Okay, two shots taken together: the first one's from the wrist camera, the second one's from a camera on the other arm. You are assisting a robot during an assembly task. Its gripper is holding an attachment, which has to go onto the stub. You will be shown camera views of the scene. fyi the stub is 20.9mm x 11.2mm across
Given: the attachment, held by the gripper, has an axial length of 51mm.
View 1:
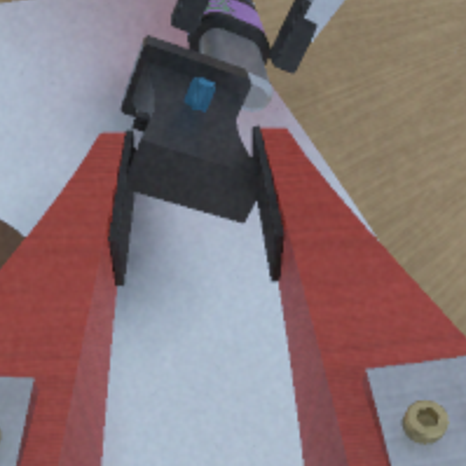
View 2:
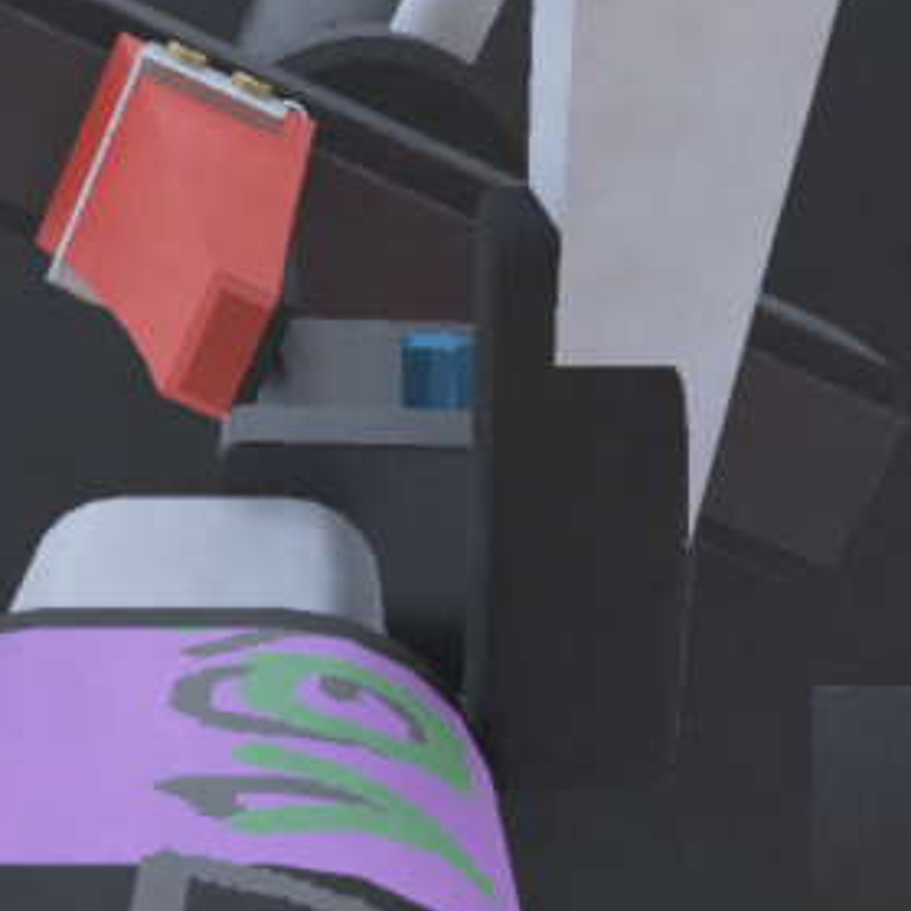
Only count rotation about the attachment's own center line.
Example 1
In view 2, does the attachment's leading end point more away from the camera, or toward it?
Toward
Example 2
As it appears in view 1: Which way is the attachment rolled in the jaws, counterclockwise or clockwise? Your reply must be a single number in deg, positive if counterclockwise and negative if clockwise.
-23
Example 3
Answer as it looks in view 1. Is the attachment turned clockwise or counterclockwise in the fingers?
Clockwise
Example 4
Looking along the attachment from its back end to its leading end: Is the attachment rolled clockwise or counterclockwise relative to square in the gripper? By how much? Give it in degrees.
23° clockwise
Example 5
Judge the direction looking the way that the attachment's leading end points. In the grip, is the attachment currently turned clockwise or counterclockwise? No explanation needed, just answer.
Clockwise
